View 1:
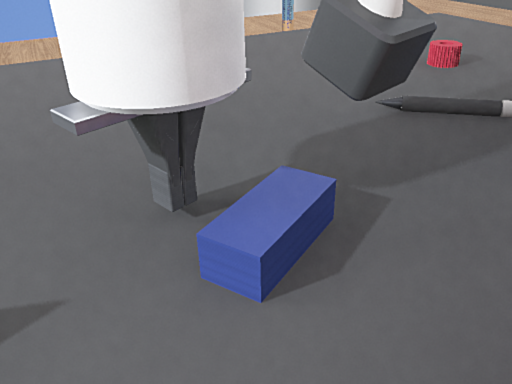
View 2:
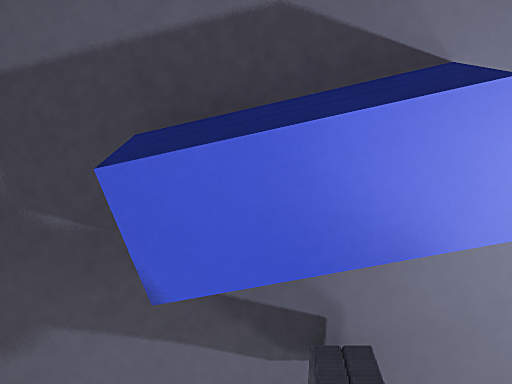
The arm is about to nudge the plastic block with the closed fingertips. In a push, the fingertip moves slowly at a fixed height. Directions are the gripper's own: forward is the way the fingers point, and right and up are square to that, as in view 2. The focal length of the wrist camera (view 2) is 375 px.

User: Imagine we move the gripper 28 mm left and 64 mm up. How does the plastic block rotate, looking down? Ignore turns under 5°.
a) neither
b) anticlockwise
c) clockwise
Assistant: c

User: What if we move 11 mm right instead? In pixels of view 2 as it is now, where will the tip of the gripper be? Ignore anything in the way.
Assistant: (379, 367)
